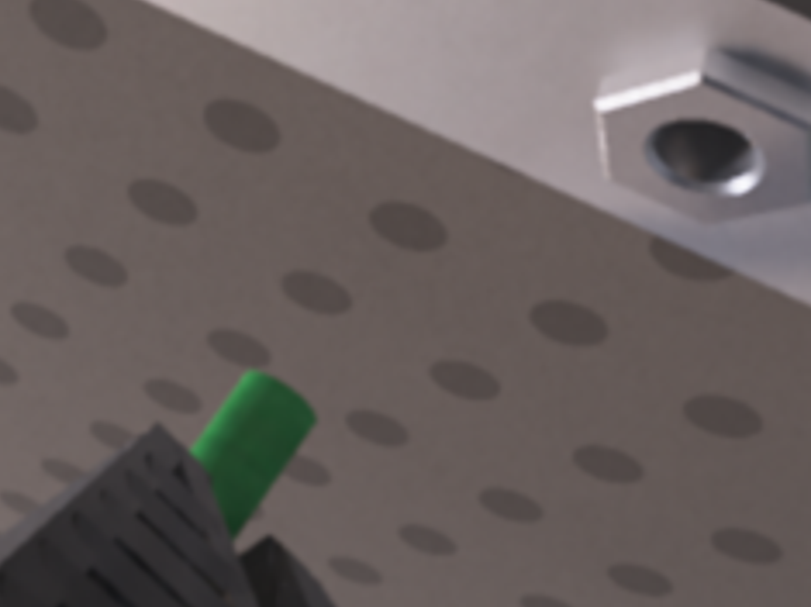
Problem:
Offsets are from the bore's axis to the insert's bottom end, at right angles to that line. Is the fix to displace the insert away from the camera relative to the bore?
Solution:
No
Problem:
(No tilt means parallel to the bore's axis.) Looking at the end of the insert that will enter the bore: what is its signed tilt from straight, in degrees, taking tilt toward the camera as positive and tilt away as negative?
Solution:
4°
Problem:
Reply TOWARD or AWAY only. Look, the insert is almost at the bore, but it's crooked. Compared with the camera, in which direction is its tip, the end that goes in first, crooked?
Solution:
TOWARD
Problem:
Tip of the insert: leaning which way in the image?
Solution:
Right
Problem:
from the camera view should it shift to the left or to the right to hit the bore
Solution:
to the right
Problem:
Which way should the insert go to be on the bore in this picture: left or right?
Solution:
right
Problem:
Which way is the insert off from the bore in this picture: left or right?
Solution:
left
